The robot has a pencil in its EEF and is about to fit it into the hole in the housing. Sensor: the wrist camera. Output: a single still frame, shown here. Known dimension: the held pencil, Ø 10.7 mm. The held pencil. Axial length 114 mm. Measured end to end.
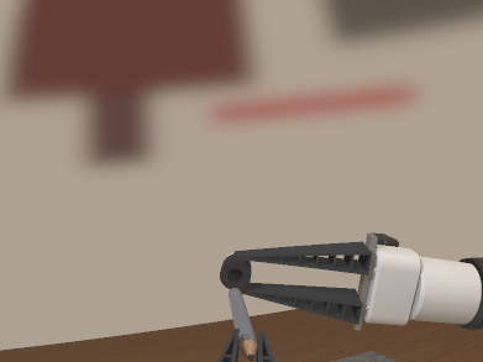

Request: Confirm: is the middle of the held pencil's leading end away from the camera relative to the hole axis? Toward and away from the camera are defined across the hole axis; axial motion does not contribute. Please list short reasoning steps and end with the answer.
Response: Leading end at (235, 293), hole at (235, 276)
Gap along the axis ≈ 22.0 mm
Pushed straight in, it lands at (236, 283)
Its miss has a component of 7.2 px away from the camera
Scale that way ≈ 1.1 px/mm
Offset = 7.2 / 1.1 = 6.5 mm
Answer: yes
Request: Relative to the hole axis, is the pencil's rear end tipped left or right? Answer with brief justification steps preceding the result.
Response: Leading end at (235, 293)
50 mm back along its center line: (240, 314)
If it were straight, that would be at (230, 323)
The difference has a component of 8.5 px right
At about 1.53 px/mm, that's 8.5 / 1.53 = 5.6 mm
Its rear end leans asin(5.6 / 50) = 6° that way, so its leading end points left
Answer: right
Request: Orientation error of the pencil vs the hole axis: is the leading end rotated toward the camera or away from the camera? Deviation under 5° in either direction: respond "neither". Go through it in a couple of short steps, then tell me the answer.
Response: If it were straight, the pencil would be seen about 24° from end-on
It's seen about 16° from end-on
Its rear end leans 24 - 16 = 8° toward the camera, so its leading end points away from the camera
Answer: away
